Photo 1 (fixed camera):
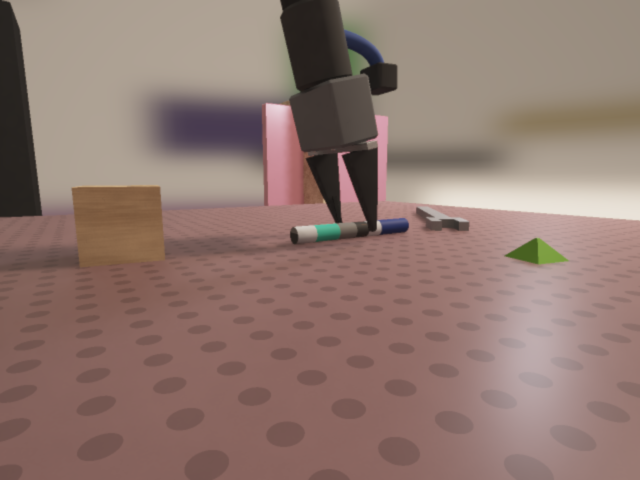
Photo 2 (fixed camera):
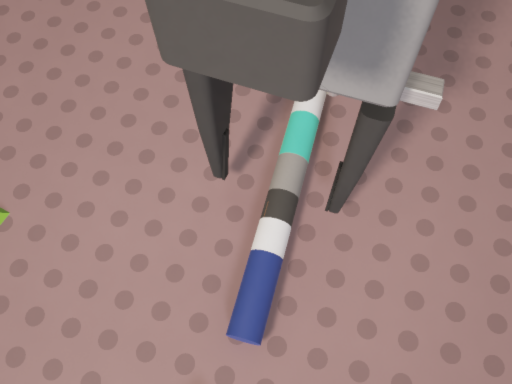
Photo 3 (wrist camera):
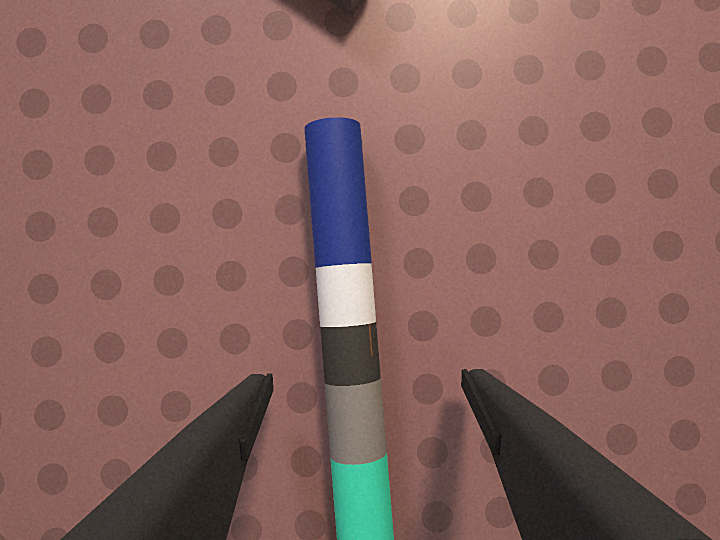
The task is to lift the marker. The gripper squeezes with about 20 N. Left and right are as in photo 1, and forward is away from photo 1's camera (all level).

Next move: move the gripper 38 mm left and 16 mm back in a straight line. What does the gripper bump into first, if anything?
Nothing
